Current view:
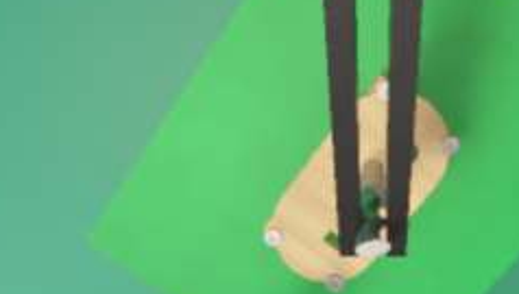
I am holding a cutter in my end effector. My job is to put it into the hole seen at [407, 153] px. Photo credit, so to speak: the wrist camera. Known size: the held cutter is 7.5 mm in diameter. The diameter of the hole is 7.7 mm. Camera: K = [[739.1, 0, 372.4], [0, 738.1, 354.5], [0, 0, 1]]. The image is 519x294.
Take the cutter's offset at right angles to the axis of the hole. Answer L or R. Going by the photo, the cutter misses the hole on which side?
L
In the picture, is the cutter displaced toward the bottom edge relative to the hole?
Yes
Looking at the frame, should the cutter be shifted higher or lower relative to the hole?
Higher
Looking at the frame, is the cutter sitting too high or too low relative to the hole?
Too low
